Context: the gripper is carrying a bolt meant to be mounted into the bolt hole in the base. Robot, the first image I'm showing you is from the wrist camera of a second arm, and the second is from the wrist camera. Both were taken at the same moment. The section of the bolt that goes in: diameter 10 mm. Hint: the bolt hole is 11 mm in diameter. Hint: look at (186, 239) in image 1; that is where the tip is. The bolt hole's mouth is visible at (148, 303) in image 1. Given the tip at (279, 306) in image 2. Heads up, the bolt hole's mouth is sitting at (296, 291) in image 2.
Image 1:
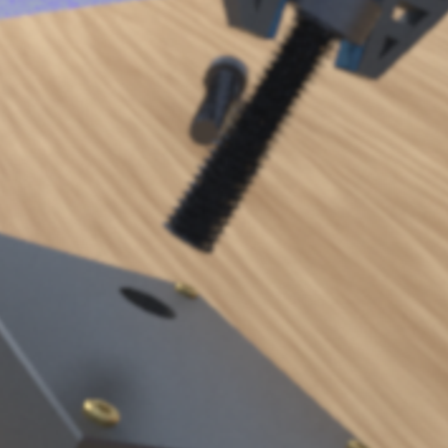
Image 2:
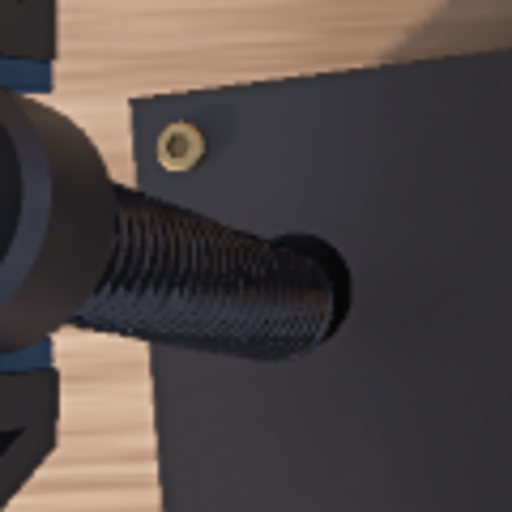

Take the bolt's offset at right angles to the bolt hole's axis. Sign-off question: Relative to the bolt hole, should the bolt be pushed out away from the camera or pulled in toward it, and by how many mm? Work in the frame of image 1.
Out away from the camera, 4.7 mm

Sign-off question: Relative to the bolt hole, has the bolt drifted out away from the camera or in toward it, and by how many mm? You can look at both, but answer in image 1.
In toward the camera, 4.7 mm

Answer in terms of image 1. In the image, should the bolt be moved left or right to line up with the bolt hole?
Left

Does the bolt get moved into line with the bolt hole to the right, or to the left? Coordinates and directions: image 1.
left

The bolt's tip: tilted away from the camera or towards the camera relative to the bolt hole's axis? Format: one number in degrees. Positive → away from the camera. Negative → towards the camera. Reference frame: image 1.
-3

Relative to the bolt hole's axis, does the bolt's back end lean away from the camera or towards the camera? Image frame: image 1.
Away

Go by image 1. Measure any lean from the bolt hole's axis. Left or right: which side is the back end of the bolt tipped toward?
Right

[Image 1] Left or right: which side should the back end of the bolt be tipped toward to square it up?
Left
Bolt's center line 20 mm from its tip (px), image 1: (249, 136)
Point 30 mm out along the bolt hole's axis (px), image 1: (226, 149)
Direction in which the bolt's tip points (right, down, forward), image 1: [-0.52, 0.85, -0.02]
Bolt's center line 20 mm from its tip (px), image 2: (167, 274)
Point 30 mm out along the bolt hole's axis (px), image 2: (136, 278)
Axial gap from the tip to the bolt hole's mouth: 14.1 mm
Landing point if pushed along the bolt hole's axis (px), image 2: (342, 309)
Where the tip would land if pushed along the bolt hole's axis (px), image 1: (149, 312)

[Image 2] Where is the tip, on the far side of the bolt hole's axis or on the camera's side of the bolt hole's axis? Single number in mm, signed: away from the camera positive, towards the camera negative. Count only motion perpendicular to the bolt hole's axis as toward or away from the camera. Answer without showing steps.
-4.6

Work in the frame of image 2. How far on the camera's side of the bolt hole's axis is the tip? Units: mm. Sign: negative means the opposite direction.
4.6
